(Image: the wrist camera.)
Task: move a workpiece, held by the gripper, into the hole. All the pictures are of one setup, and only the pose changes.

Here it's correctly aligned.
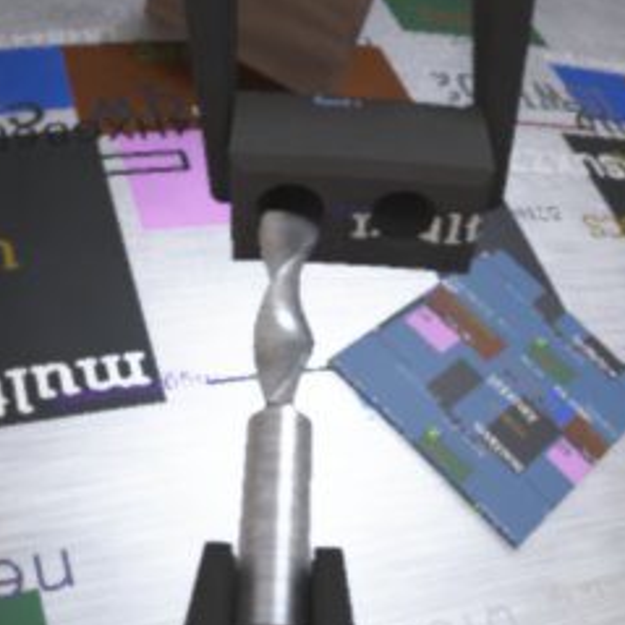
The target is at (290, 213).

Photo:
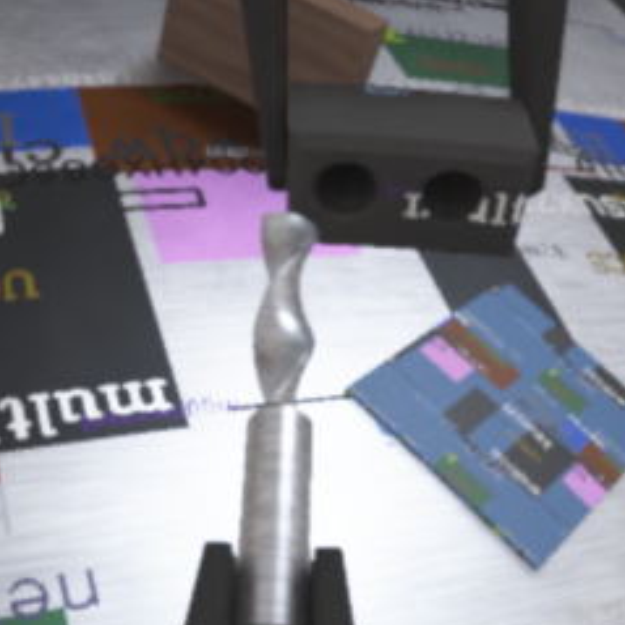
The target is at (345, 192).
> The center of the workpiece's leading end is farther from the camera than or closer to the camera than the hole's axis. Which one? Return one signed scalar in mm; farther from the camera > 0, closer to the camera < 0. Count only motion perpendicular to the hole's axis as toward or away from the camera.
-1.0
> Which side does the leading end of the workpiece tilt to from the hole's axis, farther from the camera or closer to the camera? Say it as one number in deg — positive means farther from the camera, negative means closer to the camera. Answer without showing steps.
-4.5
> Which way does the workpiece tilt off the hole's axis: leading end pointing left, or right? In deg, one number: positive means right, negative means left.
0.8
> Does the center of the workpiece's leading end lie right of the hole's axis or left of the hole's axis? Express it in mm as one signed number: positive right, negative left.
-9.4

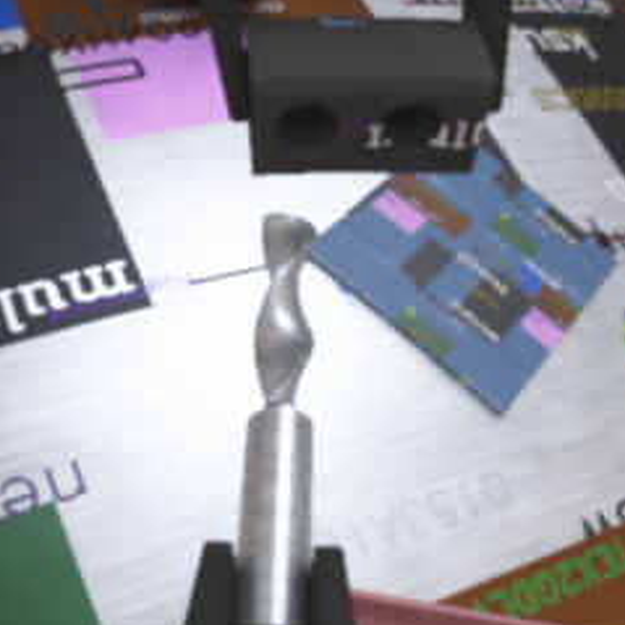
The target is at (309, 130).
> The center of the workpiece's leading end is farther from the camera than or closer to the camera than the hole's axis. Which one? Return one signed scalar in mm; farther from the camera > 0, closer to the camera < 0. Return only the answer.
0.7
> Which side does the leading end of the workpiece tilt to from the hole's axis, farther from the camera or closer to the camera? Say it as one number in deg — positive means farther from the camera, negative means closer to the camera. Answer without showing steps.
8.1
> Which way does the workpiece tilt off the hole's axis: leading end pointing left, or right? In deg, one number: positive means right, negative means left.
5.6
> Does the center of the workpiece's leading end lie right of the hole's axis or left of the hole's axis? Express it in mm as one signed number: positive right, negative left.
-5.2
